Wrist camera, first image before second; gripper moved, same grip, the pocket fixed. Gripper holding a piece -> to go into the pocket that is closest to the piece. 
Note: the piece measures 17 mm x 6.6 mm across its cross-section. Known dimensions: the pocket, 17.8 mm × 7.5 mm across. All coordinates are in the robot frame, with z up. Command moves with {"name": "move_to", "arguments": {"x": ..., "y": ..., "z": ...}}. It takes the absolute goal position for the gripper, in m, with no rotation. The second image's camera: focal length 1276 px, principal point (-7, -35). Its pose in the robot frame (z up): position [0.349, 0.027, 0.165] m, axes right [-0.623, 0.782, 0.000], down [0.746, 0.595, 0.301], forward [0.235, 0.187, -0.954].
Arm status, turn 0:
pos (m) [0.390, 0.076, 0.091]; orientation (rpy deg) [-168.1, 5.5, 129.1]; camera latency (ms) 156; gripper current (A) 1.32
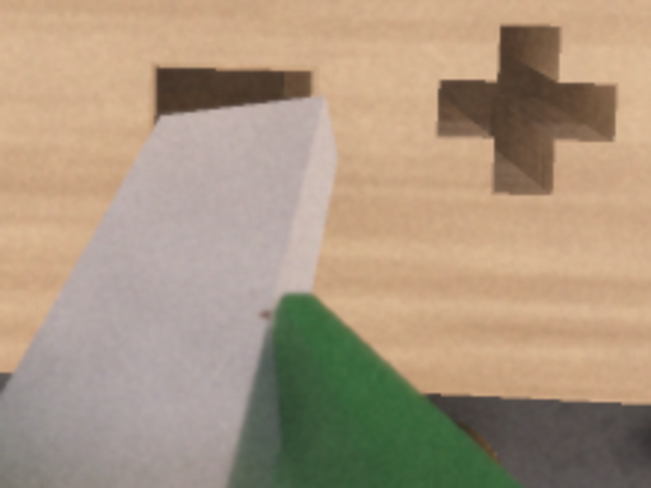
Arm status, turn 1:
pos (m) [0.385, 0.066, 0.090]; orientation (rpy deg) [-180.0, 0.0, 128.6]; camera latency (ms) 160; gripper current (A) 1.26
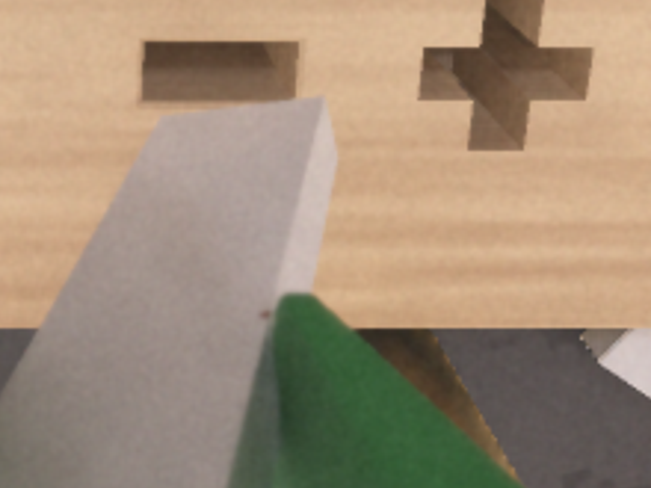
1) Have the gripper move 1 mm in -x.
{"name": "move_to", "arguments": {"x": 0.384, "y": 0.066, "z": 0.090}}
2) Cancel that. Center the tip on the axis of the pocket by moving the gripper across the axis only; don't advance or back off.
{"name": "move_to", "arguments": {"x": 0.385, "y": 0.066, "z": 0.090}}
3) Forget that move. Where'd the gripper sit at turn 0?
[0.390, 0.076, 0.091]
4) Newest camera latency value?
160 ms
